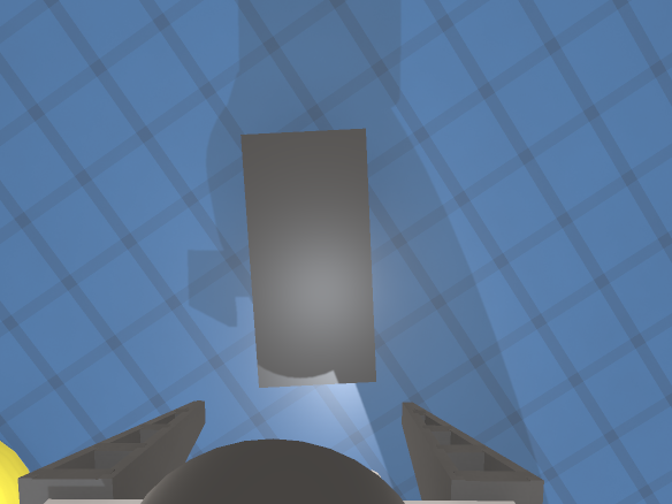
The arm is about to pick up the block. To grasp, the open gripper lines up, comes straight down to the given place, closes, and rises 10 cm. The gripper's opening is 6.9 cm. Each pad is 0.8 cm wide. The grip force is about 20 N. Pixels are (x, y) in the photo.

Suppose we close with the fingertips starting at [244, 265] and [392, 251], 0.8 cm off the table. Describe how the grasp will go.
It's held firmly, and lifts cleanly.
